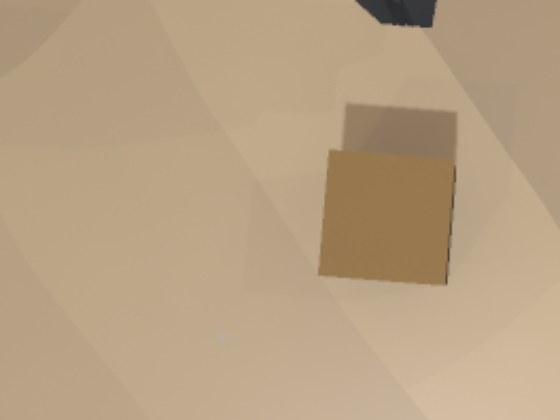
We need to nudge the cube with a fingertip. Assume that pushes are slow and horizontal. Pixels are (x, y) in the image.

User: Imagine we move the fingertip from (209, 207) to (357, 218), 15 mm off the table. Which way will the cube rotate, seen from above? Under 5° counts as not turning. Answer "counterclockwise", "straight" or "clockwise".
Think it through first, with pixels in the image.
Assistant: In the image, it goes mostly right.
The center of mass is at (392, 221).
The push's line passes through the center of mass.
Pushing right, through the center of mass, slides it with almost no turn.
Answer: straight
